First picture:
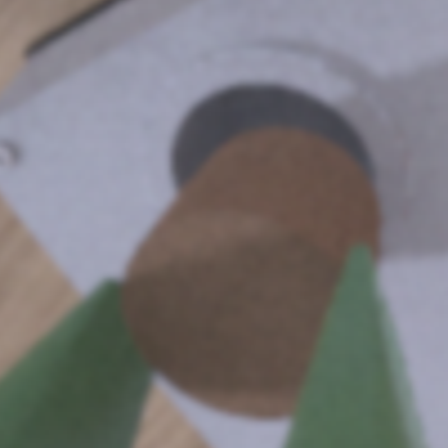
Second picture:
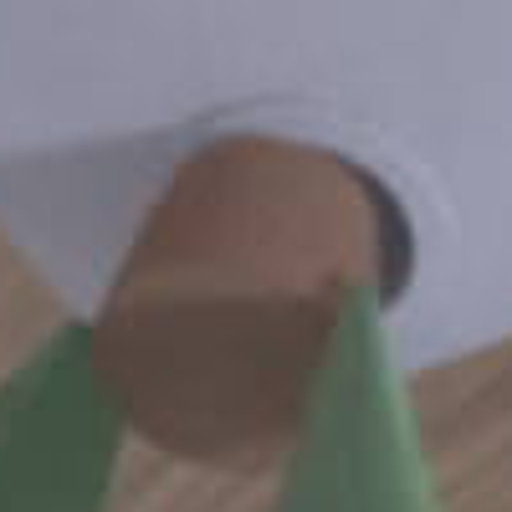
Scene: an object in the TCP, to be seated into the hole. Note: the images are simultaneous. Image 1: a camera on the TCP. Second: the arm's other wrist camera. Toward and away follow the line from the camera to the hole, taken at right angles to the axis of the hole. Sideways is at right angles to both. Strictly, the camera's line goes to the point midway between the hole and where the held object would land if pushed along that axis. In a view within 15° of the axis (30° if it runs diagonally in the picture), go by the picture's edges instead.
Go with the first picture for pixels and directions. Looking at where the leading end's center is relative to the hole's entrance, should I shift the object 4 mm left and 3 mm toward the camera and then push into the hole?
Yes. It's already straight, so go ahead.
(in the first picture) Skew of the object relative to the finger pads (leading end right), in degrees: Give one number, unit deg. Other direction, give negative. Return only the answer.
1
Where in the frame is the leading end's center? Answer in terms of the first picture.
[289, 212]
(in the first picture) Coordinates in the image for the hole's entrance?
[271, 177]
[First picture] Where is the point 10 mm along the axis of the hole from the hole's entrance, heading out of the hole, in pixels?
[256, 215]
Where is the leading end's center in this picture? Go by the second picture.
[268, 226]
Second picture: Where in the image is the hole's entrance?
[296, 243]
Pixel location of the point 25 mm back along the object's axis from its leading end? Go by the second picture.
[232, 361]
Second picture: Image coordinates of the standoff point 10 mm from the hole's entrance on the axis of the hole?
[282, 290]
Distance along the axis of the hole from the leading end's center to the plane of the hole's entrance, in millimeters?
2 mm
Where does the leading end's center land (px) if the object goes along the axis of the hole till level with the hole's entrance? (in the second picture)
[272, 215]
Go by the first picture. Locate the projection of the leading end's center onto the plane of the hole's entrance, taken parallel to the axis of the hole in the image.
[292, 203]
